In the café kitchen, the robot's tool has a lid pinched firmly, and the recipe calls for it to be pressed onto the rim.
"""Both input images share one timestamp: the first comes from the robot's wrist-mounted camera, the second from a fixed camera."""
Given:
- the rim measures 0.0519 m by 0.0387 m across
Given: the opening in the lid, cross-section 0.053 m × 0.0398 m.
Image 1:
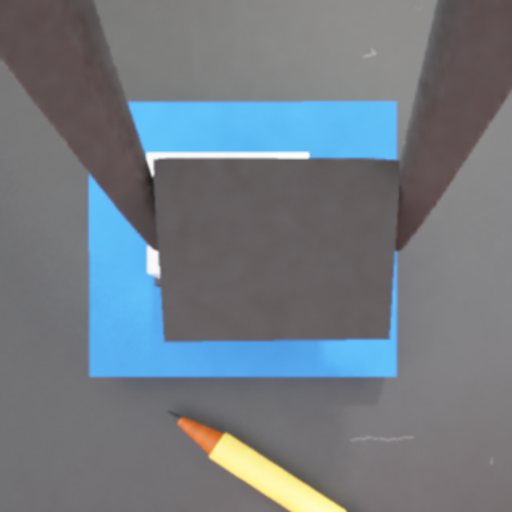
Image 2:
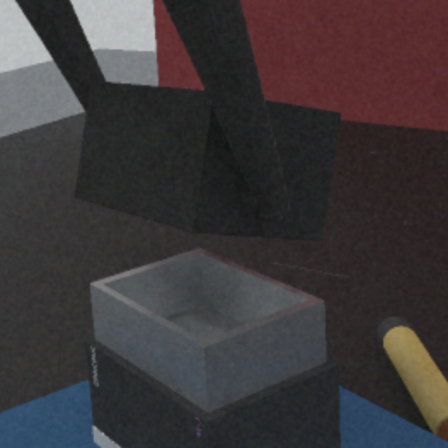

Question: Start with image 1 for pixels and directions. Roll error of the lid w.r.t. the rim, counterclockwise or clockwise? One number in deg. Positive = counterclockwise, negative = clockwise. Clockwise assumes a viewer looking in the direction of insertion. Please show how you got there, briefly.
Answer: Across its leading end, its midline runs from (176, 234) to (369, 234)
Matched to the rim, that would run from (176, 234) to (369, 234)
So it's rolled about 0°
So: 0

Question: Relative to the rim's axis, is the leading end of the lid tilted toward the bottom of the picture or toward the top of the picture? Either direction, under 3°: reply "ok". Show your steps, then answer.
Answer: Leading end at (274, 234)
30 mm back along its center line: (277, 251)
If it were straight, that would be at (269, 213)
The difference has a component of 36.7 px toward the bottom of the picture
At about 4.03 px/mm, that's 36.7 / 4.03 = 9.1 mm
Its top leans asin(9.1 / 30) = 18° that way, so its leading end points toward the top of the picture
So: Up

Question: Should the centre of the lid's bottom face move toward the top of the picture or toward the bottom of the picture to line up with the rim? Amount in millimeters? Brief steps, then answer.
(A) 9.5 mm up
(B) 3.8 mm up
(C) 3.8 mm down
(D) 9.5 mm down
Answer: Leading end at (274, 234), rim at (227, 213)
Gap along the axis ≈ 14.5 mm
Pushed straight on, it lands at (275, 242)
Its miss has a component of 29.7 px toward the bottom of the picture
Scale that way ≈ 3.11 px/mm
Offset = 29.7 / 3.11 = 9.5 mm
So: A

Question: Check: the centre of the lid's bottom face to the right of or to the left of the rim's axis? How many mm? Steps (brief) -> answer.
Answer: Leading end at (274, 234), rim at (227, 213)
Gap along the axis ≈ 14.5 mm
Pushed straight on, it lands at (275, 242)
Its miss has a component of 47.7 px right
Scale that way ≈ 3.11 px/mm
Offset = 47.7 / 3.11 = 15.3 mm
So: 15.3 mm right
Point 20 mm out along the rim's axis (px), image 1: (219, 198)
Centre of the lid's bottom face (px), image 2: (192, 218)
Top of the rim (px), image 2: (201, 291)
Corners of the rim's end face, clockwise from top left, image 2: (89, 283), (199, 247), (324, 300), (204, 347)
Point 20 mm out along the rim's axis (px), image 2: (197, 220)
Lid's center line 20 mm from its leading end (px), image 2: (202, 148)
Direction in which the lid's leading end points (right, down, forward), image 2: [-0.14, 0.99, 0.06]
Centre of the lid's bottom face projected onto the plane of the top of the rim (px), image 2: (195, 266)
